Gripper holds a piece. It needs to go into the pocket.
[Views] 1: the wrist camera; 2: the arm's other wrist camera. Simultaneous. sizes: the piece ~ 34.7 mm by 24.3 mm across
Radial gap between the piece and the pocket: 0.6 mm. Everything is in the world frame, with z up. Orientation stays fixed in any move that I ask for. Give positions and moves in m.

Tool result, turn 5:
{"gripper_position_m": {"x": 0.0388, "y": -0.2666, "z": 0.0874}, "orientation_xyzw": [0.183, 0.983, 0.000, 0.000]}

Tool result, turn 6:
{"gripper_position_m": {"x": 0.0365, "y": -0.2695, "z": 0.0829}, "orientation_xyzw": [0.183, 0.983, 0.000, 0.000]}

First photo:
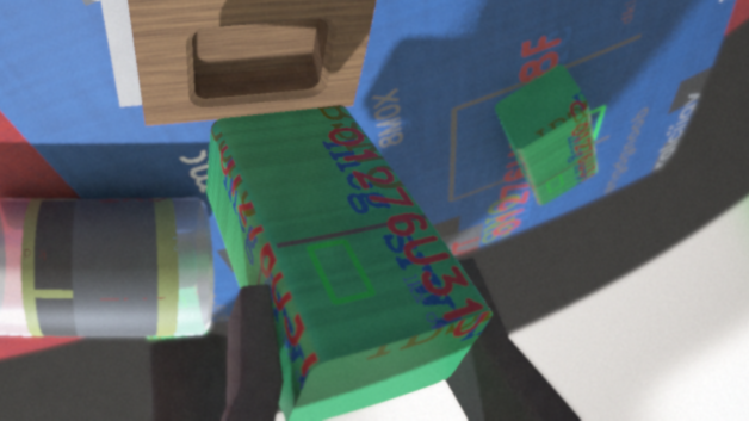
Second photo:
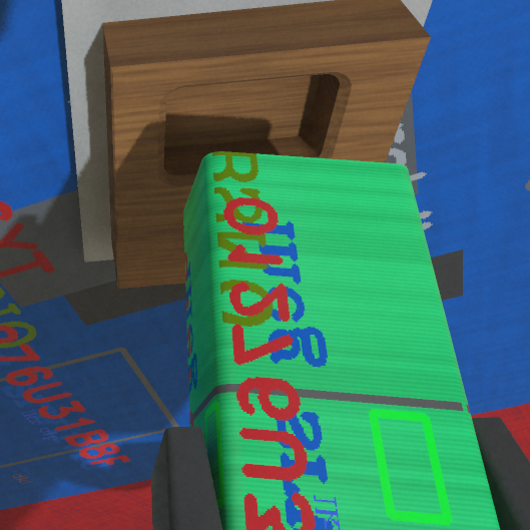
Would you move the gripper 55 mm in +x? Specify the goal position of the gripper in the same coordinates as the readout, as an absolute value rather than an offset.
{"x": 0.0915, "y": -0.2695, "z": 0.0829}
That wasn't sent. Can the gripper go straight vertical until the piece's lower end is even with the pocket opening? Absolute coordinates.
{"x": 0.0365, "y": -0.2695, "z": 0.0584}
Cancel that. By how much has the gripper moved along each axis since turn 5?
{"x": -0.0023, "y": -0.0029, "z": -0.0045}
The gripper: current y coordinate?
-0.2695 m
